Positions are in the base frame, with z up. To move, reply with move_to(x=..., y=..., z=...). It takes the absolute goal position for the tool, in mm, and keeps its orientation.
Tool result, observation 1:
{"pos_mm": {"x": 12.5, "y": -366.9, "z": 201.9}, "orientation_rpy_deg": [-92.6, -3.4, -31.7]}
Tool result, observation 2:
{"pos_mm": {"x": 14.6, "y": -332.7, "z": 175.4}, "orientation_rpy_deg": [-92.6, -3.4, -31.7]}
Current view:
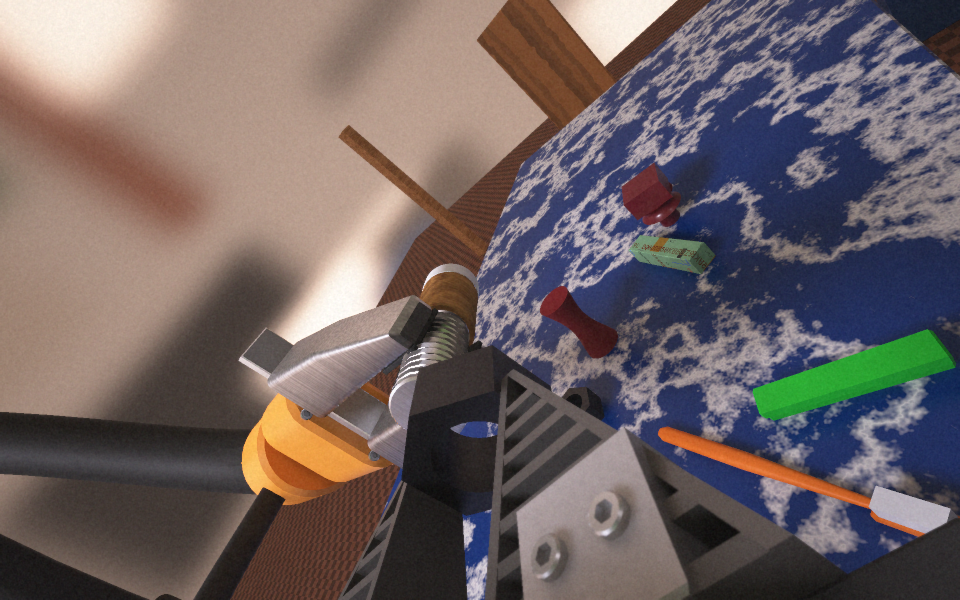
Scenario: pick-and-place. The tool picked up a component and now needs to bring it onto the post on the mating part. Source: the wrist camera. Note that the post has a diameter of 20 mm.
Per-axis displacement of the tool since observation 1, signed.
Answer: {"x": 2.1, "y": 34.2, "z": -26.5}
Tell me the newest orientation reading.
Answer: [-92.6, -3.4, -31.7]
